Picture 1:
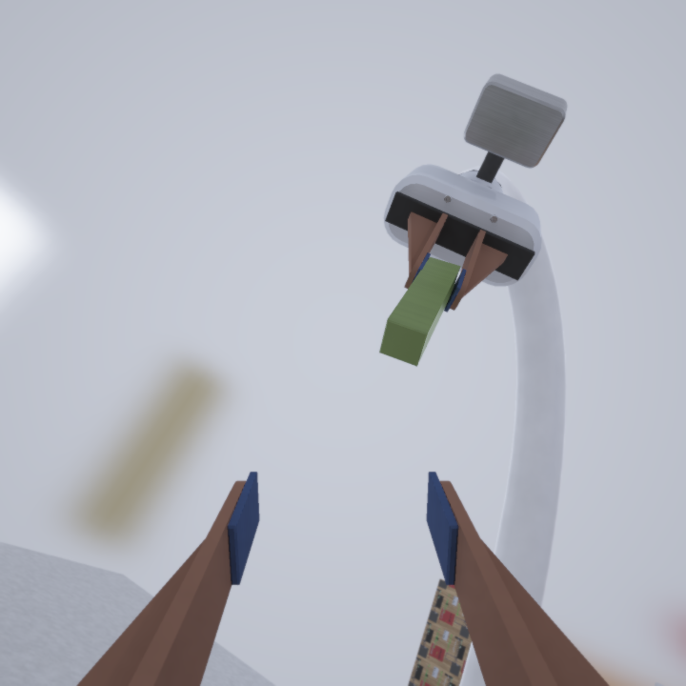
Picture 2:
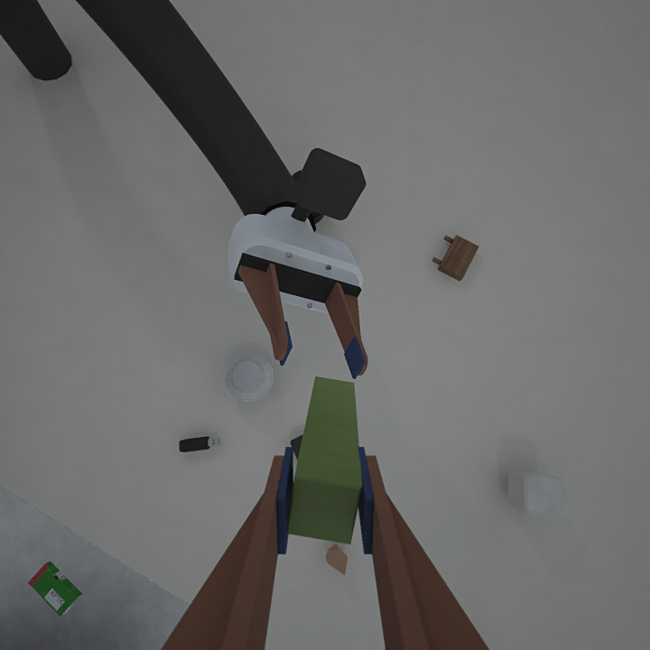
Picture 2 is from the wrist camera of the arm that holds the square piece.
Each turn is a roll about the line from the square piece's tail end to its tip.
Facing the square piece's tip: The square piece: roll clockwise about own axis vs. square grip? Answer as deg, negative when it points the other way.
-9
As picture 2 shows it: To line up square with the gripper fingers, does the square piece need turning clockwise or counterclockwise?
counterclockwise
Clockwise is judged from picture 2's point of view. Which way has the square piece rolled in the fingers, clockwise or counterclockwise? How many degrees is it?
clockwise, 9 degrees
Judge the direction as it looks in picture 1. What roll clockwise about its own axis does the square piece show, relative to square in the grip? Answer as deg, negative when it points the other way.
-9
